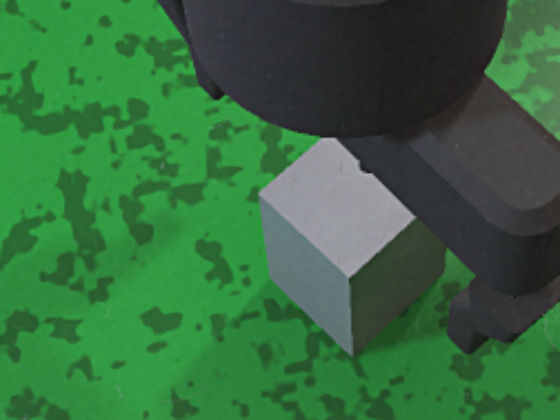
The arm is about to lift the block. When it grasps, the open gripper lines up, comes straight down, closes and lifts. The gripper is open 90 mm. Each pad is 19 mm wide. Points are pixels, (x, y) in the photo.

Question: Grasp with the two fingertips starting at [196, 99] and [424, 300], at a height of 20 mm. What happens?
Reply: It's held firmly, and lifts cleanly.
